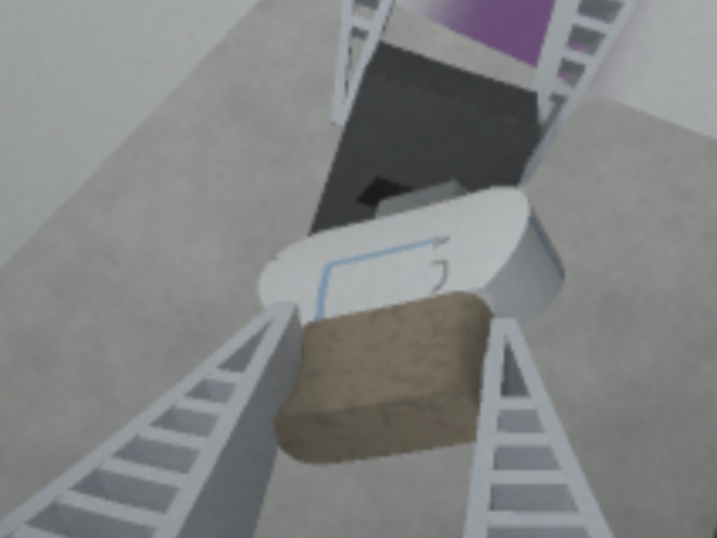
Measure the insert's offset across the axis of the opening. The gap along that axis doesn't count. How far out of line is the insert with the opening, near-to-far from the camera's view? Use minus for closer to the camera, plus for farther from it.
-5 mm
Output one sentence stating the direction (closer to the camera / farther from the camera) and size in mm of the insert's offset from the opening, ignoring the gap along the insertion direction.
The insert is 5 mm closer to the camera.
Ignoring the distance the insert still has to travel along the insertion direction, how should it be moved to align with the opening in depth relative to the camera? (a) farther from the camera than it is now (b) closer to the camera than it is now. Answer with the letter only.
a
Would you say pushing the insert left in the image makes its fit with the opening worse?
No
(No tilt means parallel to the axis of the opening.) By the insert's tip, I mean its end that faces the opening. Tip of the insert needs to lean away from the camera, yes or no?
Yes
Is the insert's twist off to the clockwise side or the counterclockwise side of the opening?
counterclockwise
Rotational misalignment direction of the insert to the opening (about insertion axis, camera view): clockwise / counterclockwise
counterclockwise
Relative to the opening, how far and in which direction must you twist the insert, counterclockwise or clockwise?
Twist it 41.2° clockwise.
